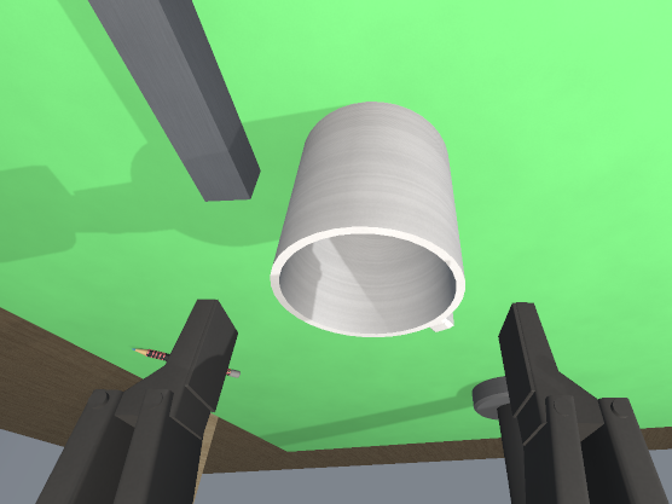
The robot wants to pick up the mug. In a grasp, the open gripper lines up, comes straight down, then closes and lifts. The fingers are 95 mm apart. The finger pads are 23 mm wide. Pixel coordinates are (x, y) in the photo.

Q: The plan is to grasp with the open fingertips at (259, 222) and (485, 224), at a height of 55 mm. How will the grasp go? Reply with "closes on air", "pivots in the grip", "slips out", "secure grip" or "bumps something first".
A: secure grip
